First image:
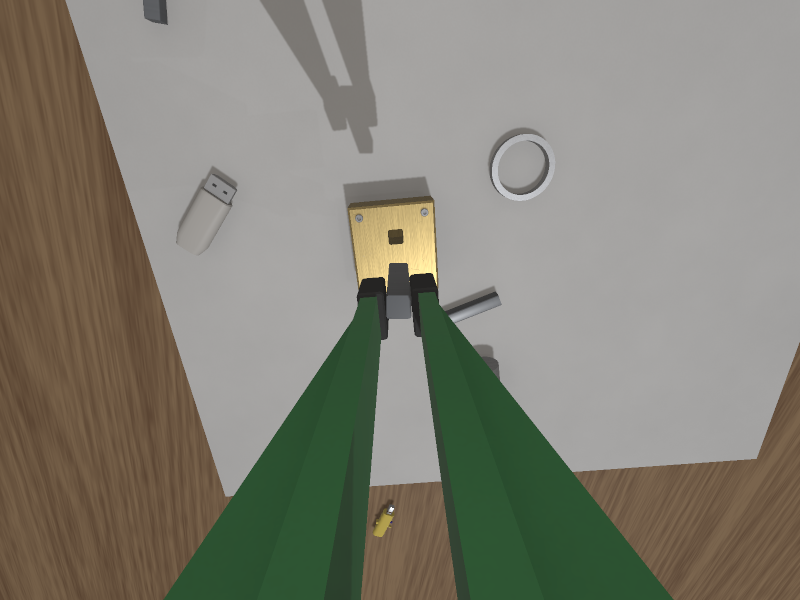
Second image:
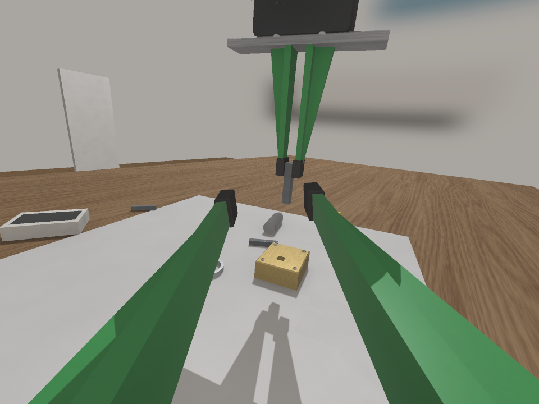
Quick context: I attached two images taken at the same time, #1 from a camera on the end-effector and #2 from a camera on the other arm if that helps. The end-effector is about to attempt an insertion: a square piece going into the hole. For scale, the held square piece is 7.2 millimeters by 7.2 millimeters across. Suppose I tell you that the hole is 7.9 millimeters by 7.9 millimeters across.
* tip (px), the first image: [398, 272]
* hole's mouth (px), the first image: [395, 236]
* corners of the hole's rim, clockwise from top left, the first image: [387, 230], [402, 228], [403, 243], [388, 245]
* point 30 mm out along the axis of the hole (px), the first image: [397, 251]
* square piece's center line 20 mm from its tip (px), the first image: [398, 288]
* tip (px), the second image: [286, 202]
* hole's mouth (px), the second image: [281, 258]
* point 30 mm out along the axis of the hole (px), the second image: [283, 231]
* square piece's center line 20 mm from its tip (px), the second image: [288, 182]
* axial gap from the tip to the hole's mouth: 60 mm
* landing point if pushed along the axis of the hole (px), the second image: [281, 258]
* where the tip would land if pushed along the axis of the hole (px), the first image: [395, 237]

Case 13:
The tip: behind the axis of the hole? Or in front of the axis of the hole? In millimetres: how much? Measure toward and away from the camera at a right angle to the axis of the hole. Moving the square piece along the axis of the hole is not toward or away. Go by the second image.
0 mm

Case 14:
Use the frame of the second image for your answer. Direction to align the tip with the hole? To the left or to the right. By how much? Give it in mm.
0 mm

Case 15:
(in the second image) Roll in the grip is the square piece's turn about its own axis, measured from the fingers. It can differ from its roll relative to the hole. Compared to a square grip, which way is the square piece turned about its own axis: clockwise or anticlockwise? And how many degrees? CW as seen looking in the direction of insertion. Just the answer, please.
clockwise, 5°

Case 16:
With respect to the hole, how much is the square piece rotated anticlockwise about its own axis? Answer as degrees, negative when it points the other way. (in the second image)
-5

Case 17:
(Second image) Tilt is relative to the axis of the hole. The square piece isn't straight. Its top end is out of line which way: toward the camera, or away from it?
toward

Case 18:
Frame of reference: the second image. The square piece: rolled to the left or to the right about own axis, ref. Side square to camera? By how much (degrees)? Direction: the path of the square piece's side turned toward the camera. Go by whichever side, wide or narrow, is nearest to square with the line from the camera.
Can't tell exactly from this view: probably between 61° left and 0°. I'd look again from closer, or from another side.
